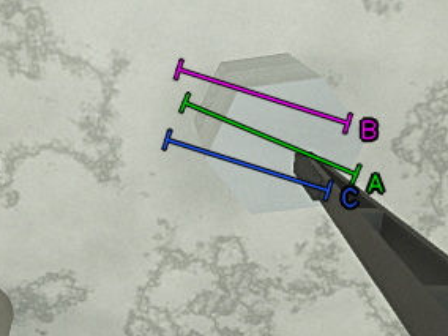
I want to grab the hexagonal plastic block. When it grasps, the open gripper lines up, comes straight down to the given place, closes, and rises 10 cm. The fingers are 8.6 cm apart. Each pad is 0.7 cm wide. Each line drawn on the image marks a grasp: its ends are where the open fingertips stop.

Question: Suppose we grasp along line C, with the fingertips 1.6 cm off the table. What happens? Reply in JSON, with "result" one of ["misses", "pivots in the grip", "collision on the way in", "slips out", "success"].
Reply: {"result": "slips out"}
